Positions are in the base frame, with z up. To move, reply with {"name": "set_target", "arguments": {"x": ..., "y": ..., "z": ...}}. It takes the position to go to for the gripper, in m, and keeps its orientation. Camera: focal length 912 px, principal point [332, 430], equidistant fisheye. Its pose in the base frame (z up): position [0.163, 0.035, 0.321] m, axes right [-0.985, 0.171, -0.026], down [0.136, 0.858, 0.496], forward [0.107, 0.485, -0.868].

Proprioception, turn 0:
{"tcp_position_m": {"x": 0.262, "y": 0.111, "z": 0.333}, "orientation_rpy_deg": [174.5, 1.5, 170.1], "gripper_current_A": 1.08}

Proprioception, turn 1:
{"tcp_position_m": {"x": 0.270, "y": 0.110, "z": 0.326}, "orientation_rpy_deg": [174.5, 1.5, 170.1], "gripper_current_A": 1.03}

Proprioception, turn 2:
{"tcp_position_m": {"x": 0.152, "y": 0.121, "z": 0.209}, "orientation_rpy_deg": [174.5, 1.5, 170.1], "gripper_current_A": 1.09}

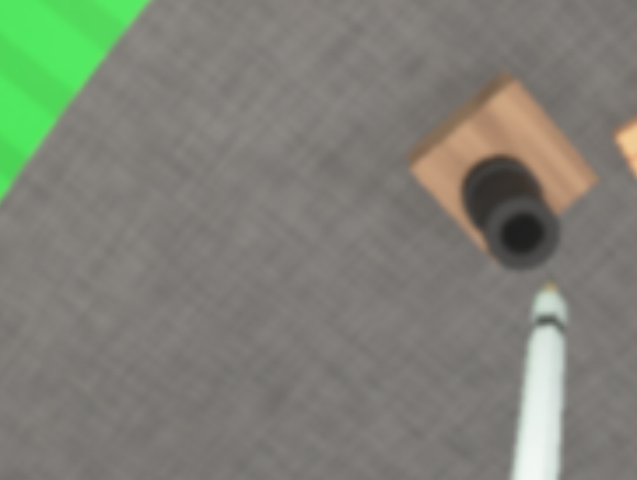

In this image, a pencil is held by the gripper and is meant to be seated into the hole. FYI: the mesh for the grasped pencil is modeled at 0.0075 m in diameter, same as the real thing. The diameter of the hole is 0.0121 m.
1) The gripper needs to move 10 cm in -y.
{"name": "set_target", "arguments": {"x": 0.152, "y": 0.021, "z": 0.209}}
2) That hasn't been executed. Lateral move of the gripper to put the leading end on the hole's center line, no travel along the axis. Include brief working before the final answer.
Now at {"x": 0.152, "y": 0.121, "z": 0.209}
Move by {"x": 0.000, "y": 0.001, "z": 0.000}
x: 0.152 + 0.000 = 0.152
y: 0.121 + 0.001 = 0.122
z: 0.209 + 0.000 = 0.209
Final answer: {"name": "set_target", "arguments": {"x": 0.152, "y": 0.122, "z": 0.209}}
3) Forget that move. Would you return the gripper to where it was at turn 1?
{"name": "set_target", "arguments": {"x": 0.270, "y": 0.110, "z": 0.326}}
